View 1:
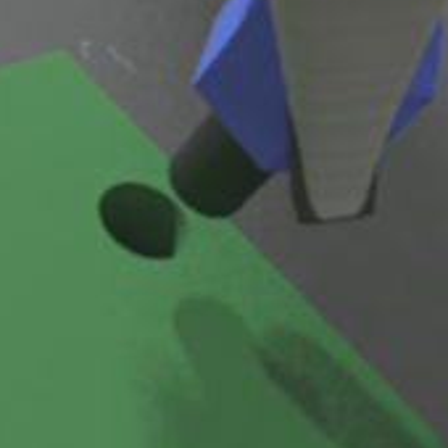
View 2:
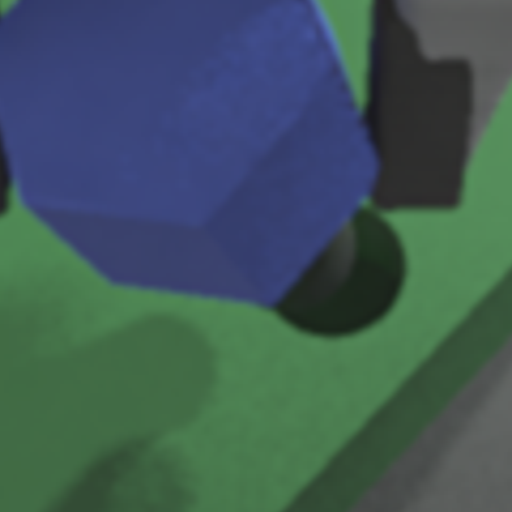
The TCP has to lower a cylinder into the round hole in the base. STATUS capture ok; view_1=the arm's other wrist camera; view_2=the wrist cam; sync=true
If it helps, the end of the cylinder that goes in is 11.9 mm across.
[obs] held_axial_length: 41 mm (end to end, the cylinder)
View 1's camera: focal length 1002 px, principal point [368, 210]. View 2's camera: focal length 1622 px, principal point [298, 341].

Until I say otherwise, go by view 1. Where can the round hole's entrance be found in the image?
[145, 220]

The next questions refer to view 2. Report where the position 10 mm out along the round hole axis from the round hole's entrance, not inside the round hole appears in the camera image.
[325, 230]

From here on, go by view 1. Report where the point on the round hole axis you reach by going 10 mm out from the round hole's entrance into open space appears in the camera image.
[173, 177]

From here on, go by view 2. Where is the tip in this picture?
[294, 254]

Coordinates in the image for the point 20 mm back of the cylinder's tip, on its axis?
[231, 171]

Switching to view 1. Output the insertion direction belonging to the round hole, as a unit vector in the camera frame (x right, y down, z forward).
[-0.53, 0.61, 0.59]

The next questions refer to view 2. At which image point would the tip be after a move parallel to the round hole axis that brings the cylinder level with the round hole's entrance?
[305, 300]

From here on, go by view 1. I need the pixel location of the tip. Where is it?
[202, 186]

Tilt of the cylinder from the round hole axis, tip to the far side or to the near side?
far side

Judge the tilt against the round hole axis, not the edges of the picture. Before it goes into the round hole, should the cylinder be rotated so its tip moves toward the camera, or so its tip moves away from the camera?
It should be rotated so its tip moves toward the camera.

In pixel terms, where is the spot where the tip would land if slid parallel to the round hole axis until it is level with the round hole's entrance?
[166, 239]

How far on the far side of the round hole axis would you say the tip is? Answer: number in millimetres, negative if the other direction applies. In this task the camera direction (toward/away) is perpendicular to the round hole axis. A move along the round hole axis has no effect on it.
-1.1

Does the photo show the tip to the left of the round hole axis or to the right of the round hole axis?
right

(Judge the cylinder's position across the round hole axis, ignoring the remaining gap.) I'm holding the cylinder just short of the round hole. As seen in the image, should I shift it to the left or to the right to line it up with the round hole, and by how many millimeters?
To the left, 4.1 mm

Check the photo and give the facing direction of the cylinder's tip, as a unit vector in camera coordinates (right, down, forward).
[-0.56, 0.49, 0.67]

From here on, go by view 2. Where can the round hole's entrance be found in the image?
[333, 268]

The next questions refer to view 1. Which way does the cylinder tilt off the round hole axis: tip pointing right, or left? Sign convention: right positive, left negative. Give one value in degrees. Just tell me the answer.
-5

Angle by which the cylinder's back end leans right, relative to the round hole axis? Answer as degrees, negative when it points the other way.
5

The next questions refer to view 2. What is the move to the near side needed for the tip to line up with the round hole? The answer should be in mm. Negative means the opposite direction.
-2.7

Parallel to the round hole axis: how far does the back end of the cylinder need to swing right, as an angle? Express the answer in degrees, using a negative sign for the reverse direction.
9
